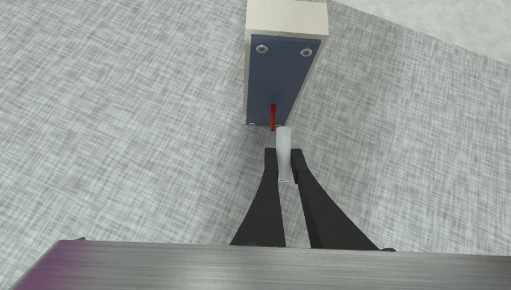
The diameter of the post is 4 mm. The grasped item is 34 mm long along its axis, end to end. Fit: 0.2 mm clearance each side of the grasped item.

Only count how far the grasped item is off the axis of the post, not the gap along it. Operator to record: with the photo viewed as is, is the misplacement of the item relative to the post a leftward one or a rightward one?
Rightward
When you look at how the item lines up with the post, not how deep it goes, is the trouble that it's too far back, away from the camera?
No
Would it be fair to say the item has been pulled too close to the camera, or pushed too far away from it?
pulled
